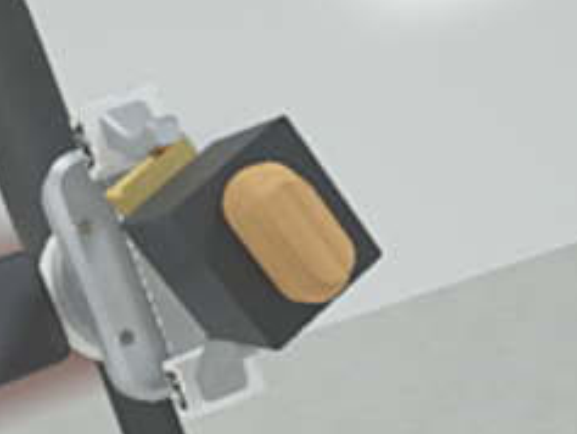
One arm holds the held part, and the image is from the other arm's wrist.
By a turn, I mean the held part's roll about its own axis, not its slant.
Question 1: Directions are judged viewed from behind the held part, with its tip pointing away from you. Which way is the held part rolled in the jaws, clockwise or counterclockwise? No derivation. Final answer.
clockwise
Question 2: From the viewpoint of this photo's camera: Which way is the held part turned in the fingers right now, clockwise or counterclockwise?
counterclockwise
